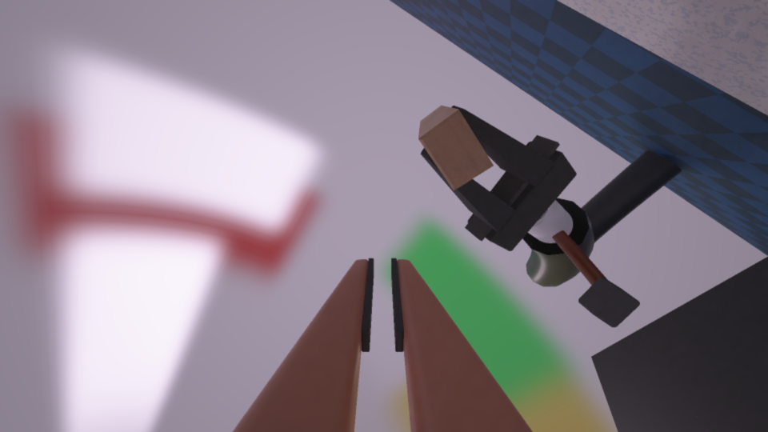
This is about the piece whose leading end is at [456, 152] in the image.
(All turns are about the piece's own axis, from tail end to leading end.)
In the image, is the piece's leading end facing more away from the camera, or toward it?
Toward
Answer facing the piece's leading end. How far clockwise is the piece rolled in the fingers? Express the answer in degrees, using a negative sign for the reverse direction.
20
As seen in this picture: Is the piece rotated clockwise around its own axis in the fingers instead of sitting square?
Yes
